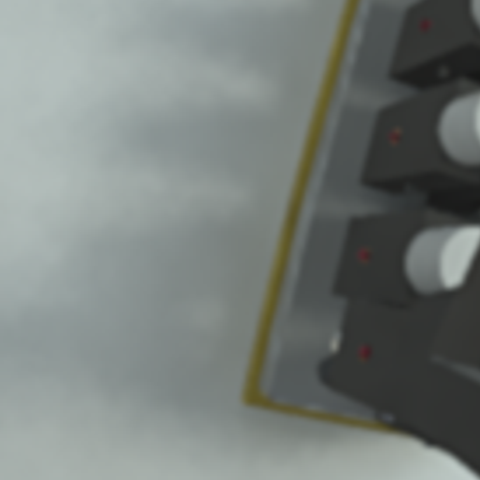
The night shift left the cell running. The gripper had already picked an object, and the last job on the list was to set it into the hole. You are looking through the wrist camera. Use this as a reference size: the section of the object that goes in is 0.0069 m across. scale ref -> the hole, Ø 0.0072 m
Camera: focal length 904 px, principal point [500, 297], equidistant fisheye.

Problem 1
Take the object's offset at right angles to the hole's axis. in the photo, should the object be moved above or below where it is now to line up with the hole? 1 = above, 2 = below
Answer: 2
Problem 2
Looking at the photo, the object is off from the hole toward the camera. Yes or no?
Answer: Yes
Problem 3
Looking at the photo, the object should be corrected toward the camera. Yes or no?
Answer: No
